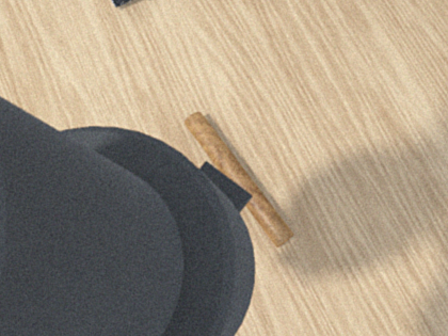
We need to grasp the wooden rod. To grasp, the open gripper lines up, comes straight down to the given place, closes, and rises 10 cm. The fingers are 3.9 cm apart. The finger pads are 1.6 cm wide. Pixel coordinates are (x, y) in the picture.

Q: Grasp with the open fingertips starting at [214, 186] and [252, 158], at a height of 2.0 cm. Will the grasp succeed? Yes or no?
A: No
